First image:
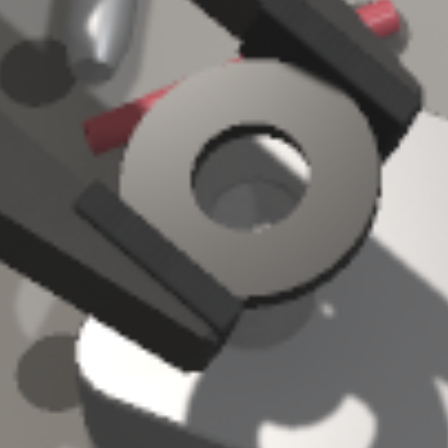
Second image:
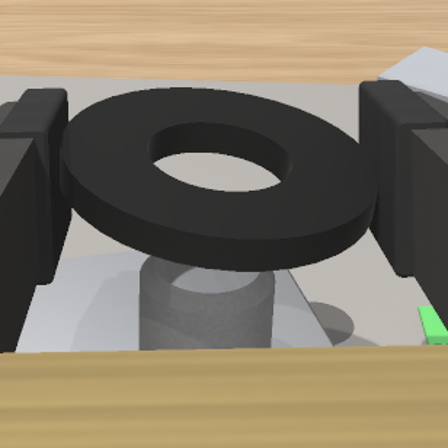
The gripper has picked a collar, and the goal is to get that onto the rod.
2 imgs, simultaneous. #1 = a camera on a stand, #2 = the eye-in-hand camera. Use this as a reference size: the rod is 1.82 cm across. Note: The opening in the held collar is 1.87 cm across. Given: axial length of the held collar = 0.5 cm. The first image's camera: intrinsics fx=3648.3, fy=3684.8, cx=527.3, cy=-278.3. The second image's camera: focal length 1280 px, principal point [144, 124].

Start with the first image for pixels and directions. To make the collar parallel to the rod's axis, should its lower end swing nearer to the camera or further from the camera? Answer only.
Nearer
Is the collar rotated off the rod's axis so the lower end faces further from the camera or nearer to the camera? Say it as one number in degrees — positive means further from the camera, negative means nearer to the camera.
4
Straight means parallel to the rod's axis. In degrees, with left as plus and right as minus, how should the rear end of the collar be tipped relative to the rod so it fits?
-3°
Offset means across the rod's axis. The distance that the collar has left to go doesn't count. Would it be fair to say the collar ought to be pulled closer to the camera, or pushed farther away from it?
pushed
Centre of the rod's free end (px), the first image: [254, 220]
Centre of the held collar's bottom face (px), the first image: [252, 189]
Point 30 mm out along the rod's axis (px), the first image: [246, 122]
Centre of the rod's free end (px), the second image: [207, 263]
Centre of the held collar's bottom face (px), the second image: [215, 186]
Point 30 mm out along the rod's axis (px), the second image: [215, 56]
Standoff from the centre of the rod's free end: 11.4 mm
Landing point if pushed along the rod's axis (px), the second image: [212, 260]
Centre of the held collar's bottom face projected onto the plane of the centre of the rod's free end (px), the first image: [255, 225]
